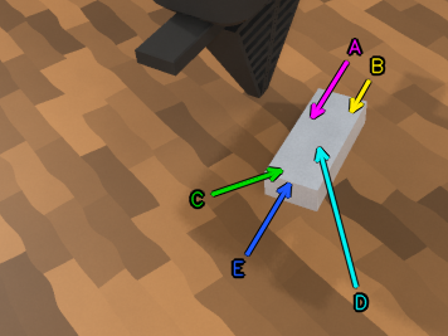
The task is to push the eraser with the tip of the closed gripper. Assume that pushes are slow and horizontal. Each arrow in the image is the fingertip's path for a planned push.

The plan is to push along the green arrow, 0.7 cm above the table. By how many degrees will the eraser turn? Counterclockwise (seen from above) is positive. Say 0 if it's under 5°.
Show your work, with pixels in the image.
The push goes from (213, 193) to (279, 171).
In the image, it goes mostly right.
The center of mass is at (317, 146).
The push's line passes below the center of mass.
Pushing right, below the center of mass, turns it counterclockwise.
Answer: 12
